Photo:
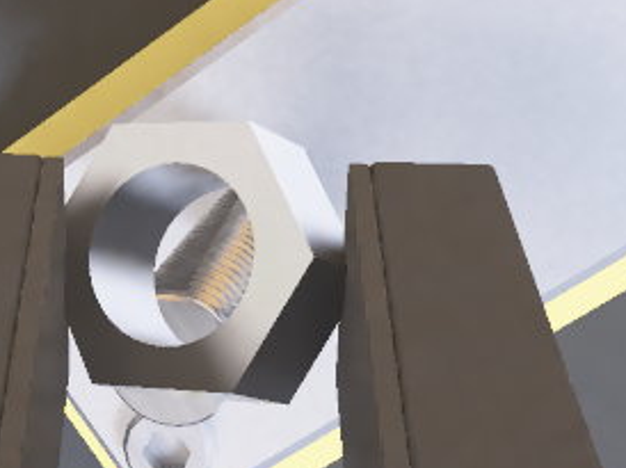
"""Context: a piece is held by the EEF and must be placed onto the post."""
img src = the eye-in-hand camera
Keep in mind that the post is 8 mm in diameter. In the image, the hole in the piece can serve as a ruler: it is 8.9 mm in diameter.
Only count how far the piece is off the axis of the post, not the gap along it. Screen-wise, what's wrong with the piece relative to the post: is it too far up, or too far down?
It's too far up on the screen.
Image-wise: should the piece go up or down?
Down
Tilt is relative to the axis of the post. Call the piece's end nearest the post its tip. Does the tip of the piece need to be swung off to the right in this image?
No.
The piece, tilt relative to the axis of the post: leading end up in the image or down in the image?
down
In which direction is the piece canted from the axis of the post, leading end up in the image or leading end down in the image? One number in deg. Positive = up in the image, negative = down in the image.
-22.7
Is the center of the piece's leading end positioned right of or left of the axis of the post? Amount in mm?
right, 4.5 mm
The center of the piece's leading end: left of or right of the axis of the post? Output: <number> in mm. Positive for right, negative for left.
4.5
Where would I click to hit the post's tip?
(169, 362)
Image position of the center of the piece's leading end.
(231, 273)
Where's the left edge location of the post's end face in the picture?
(103, 353)
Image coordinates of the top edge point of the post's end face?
(170, 296)
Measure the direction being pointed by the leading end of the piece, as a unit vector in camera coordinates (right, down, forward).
[0.55, 0.25, 0.80]
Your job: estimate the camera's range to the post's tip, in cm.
10.1 cm
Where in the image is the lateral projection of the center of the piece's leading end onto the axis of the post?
(142, 398)
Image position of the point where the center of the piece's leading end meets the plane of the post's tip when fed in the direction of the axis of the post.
(253, 242)
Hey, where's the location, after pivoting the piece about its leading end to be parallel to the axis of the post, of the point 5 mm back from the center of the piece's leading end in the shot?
(208, 303)
